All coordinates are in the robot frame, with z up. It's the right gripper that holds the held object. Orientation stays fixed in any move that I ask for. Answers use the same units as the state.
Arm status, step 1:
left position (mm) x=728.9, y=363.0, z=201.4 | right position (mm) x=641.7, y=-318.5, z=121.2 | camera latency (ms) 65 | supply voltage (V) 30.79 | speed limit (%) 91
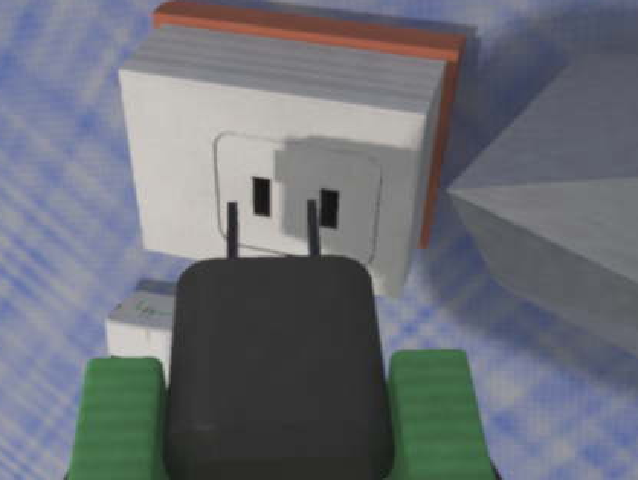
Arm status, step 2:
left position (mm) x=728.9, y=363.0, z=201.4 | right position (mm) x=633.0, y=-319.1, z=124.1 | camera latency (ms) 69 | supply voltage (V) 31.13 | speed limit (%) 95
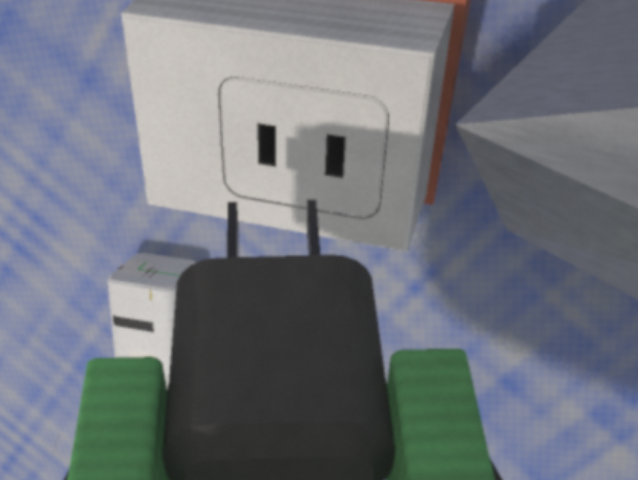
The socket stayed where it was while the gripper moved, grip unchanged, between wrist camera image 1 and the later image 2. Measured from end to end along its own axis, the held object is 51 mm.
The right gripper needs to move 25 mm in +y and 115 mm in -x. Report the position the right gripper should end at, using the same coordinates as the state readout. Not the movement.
x=518.0, y=-294.1, z=124.1
